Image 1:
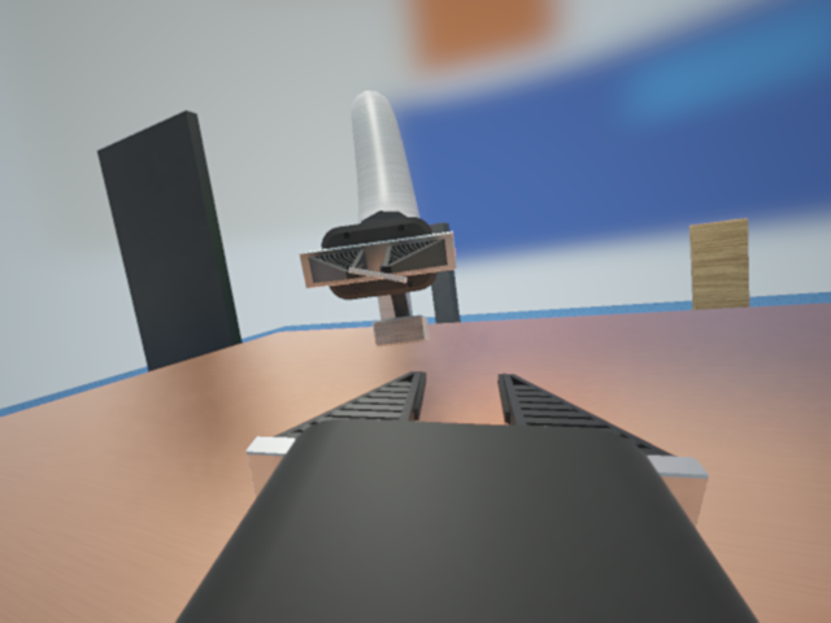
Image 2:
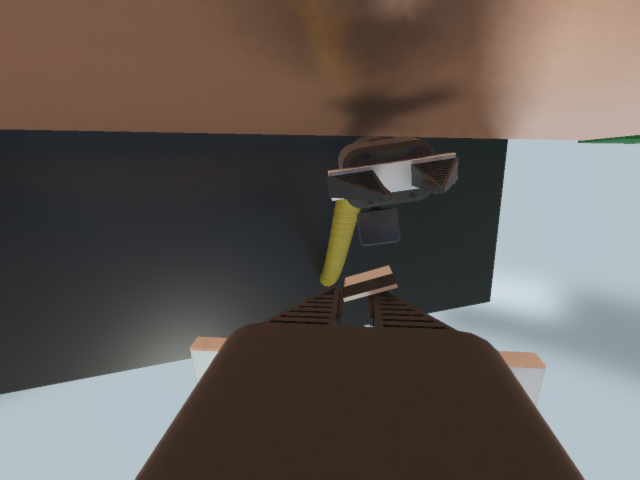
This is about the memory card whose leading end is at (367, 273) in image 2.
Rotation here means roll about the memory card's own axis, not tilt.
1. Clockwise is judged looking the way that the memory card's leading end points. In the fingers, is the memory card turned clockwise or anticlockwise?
anticlockwise
